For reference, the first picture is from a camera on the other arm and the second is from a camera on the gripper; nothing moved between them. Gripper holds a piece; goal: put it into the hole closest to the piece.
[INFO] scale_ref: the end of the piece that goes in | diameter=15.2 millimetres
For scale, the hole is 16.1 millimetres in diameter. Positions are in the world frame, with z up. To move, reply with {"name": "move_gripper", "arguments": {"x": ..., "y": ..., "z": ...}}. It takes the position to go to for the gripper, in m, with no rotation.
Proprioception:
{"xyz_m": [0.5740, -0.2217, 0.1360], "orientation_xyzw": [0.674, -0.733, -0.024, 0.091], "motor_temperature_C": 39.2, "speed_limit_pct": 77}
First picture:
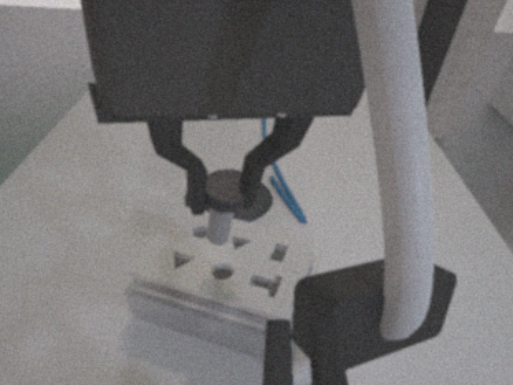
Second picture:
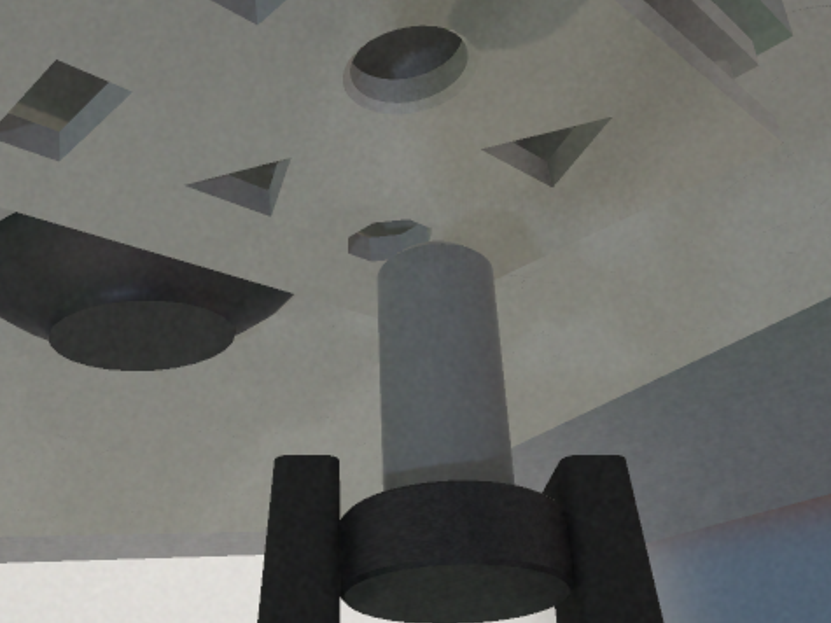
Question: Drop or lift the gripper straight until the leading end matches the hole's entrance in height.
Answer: {"name": "move_gripper", "arguments": {"x": 0.5740, "y": -0.2217, "z": 0.1096}}
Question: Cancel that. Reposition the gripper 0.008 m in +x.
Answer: {"name": "move_gripper", "arguments": {"x": 0.5820, "y": -0.2217, "z": 0.1360}}
